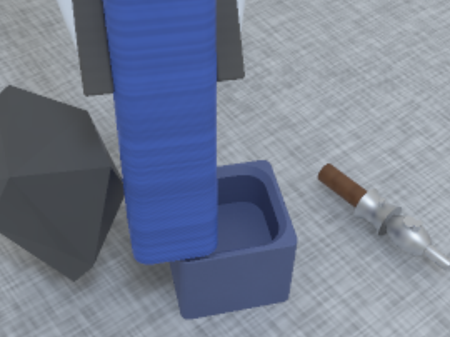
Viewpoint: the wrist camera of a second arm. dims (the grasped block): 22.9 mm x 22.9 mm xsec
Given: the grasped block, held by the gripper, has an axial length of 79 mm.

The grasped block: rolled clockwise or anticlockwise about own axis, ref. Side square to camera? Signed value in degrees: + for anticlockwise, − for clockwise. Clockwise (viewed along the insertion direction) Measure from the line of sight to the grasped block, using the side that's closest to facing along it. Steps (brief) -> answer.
Across its tip, its midline runs from (130, 236) to (212, 223)
Square to the camera, that would run from (129, 233) to (212, 227)
So it's rolled about 6° anticlockwise
Answer: 6
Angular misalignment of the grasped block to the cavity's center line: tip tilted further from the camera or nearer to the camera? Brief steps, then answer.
Tip at (171, 230)
50 mm back along its center line: (162, 80)
If it were straight, that would be at (166, 94)
The difference has a component of 14.3 px further from the camera
At about 2.85 px/mm, that's 14.3 / 2.85 = 5.0 mm
Its tail end leans asin(5.0 / 50) = 6° that way, so its tip points nearer to the camera
Answer: nearer
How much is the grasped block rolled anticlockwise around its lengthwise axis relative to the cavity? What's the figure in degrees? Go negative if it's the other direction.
-1
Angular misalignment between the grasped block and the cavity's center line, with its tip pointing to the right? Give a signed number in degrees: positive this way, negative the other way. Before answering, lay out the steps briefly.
Tip at (171, 230)
50 mm back along its center line: (162, 80)
If it were straight, that would be at (166, 94)
The difference has a component of 4.7 px to the left
At about 4.35 px/mm, that's 4.7 / 4.35 = 1.1 mm
Its tail end leans asin(1.1 / 50) = 1° that way, so its tip points to the right
Answer: 1
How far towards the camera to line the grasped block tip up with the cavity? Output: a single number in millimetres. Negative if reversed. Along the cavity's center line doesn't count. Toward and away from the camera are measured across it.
-9.2
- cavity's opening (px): (227, 207)
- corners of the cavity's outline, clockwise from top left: (173, 180), (261, 167), (285, 236), (190, 252)
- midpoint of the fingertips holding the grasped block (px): (164, 86)
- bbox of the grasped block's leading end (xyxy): [125, 196, 220, 267]
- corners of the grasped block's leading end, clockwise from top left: (125, 207), (204, 196), (220, 253), (135, 267)
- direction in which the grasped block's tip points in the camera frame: [-0.03, 0.76, 0.65]
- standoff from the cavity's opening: 1.3 mm
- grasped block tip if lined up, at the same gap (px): (227, 204)
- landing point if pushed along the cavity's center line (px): (171, 233)
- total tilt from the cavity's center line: 6°
